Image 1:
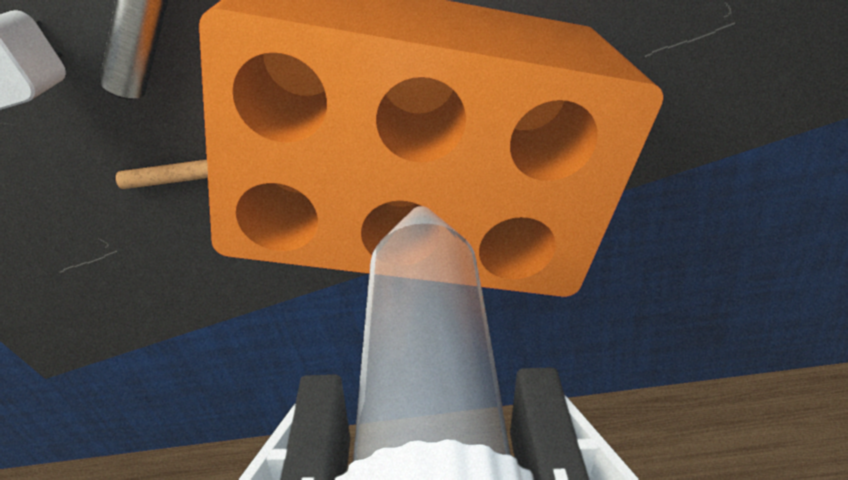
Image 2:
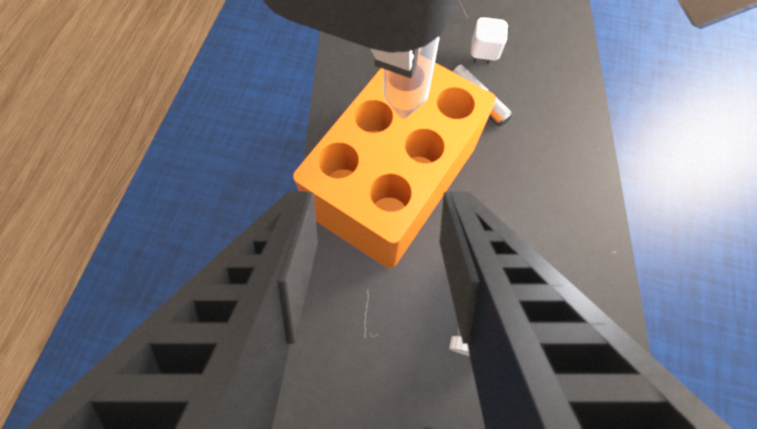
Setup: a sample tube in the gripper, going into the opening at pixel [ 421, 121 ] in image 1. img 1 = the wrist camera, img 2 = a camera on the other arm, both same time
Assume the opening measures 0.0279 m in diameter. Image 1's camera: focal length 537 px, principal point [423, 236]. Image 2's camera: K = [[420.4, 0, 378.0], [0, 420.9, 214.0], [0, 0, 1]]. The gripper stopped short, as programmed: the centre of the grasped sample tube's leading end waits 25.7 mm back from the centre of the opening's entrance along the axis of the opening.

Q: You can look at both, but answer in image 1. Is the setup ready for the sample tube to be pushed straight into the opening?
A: Not yet. Shift the sample tube 1.3 mm right and 18.1 mm towards the camera. Then slide it straight in.
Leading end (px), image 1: [421, 216]
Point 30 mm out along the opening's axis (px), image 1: [423, 166]
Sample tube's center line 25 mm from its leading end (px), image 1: [423, 270]
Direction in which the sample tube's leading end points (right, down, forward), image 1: [-0.03, -0.57, 0.82]
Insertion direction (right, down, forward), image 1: [-0.03, -0.57, 0.82]
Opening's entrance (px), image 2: [424, 145]
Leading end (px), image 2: [403, 114]
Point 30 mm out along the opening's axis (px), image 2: [430, 121]
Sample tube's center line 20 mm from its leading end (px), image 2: [405, 95]
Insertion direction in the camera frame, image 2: [-0.01, 0.36, 0.93]
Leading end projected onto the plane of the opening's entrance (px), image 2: [400, 135]
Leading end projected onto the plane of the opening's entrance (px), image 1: [419, 173]

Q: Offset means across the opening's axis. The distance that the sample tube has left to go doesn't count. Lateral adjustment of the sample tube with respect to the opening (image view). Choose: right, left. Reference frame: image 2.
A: Right

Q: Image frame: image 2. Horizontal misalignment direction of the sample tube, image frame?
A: left
